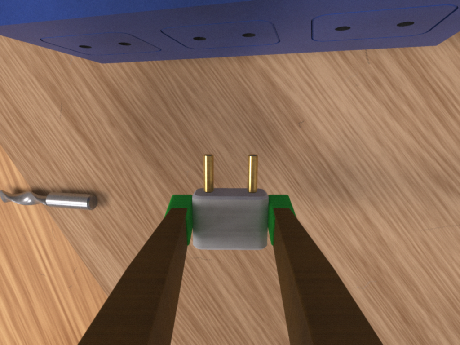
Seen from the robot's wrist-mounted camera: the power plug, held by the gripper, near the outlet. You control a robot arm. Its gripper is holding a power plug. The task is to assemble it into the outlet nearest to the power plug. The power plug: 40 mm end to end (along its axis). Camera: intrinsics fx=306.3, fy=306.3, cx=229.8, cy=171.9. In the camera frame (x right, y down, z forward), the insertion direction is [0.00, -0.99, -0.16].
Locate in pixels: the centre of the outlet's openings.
(223, 37)
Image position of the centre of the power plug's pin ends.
(230, 154)
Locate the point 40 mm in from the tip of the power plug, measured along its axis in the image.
(230, 242)
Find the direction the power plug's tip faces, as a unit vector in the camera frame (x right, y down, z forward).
[0.01, -0.98, -0.18]
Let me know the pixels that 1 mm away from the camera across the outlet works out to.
0.7
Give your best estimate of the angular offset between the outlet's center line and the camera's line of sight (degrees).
75.5 degrees
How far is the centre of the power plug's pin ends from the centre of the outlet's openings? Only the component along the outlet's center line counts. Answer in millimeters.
44.8 mm
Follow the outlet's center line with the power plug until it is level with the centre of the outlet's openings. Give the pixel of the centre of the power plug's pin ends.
(231, 43)
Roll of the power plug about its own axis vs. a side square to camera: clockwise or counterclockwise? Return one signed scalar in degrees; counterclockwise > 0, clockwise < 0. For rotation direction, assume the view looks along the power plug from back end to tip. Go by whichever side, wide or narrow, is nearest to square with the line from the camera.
-0.1
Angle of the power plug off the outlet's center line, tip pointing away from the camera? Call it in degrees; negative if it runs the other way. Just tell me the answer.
-1.1
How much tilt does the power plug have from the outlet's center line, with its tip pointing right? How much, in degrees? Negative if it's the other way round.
0.3
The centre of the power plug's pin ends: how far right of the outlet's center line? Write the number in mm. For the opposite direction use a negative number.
2.9
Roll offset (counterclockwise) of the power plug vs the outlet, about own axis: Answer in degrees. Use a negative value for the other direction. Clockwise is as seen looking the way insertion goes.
-14.9
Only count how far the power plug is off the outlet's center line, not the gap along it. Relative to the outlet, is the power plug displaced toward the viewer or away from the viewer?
Away from the viewer
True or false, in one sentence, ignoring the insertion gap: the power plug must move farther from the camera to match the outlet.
False, it must not move farther from the camera.
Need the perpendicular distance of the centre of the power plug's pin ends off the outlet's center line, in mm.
10.5 mm
